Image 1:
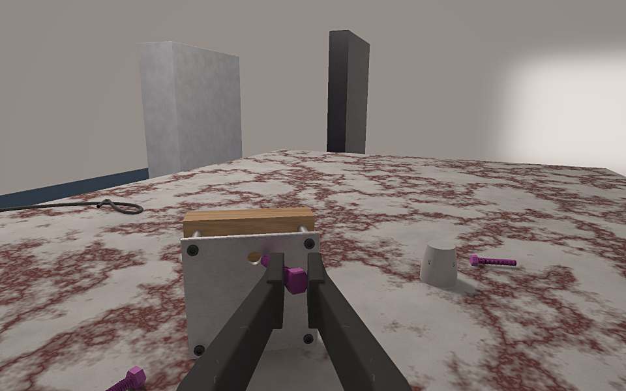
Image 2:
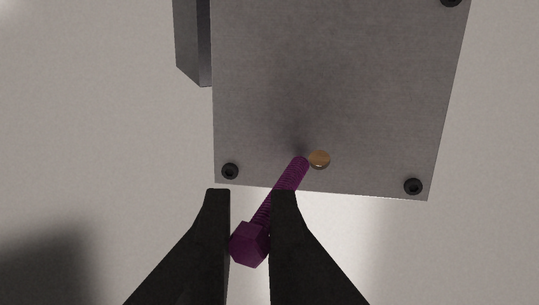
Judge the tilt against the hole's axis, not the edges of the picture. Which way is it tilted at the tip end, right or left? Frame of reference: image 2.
right
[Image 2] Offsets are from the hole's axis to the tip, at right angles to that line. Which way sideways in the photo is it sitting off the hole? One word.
left
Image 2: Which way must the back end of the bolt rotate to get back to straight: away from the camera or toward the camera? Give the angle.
Toward the camera, 8°
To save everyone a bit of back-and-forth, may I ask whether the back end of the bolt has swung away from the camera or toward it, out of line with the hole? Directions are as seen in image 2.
Away
